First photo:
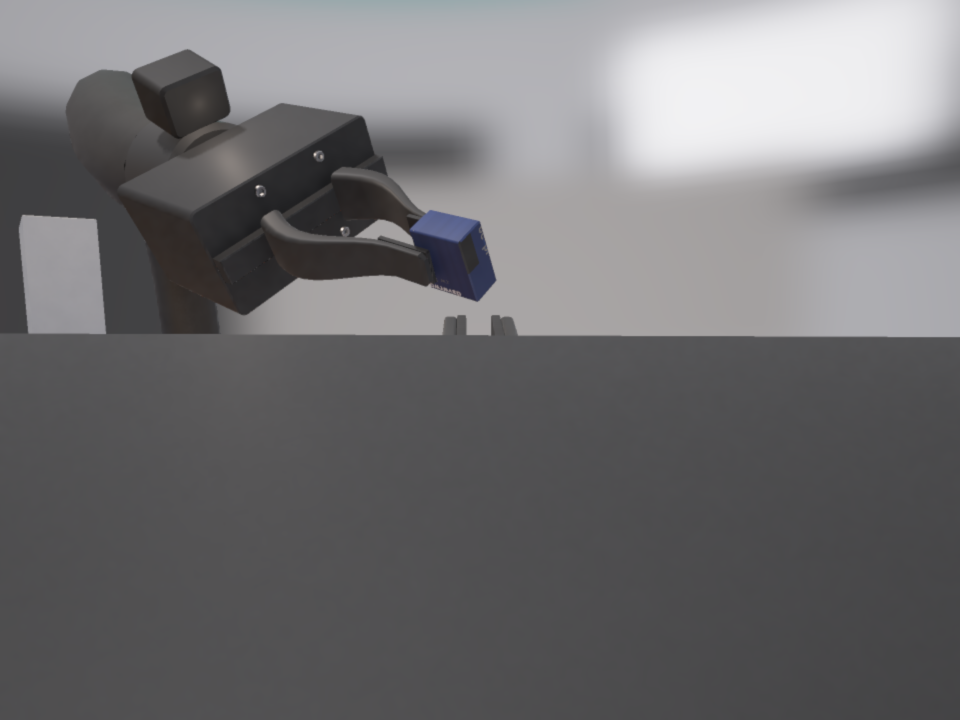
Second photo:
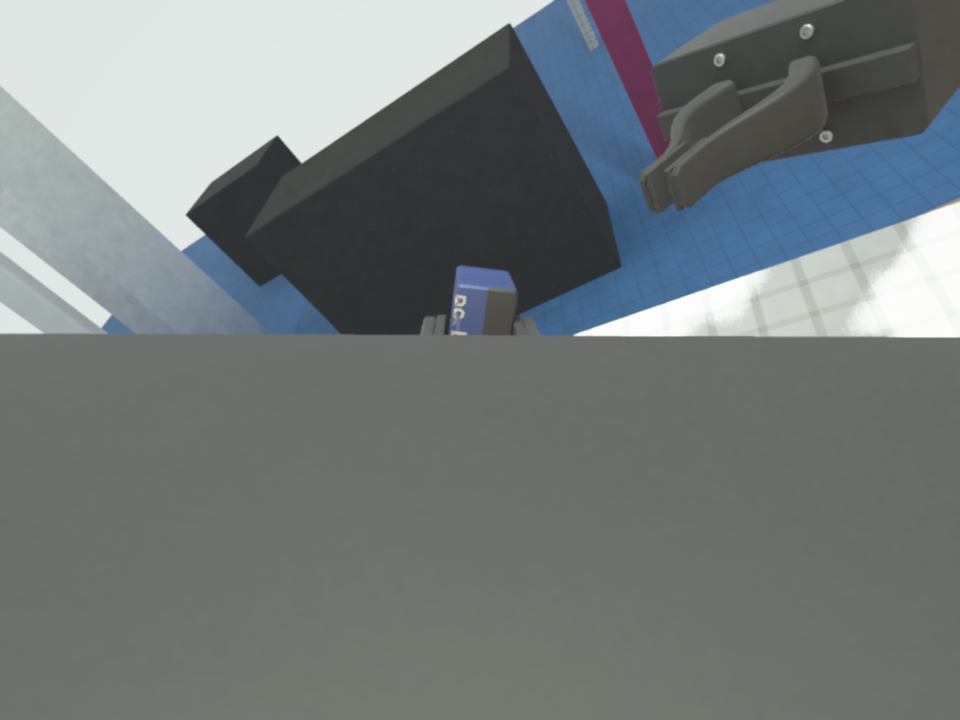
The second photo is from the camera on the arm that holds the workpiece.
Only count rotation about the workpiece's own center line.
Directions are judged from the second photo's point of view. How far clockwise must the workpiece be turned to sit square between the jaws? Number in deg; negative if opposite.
-7
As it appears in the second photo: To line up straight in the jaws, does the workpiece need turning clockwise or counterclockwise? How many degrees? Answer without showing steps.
Counterclockwise, 7°
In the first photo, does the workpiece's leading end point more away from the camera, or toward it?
Toward
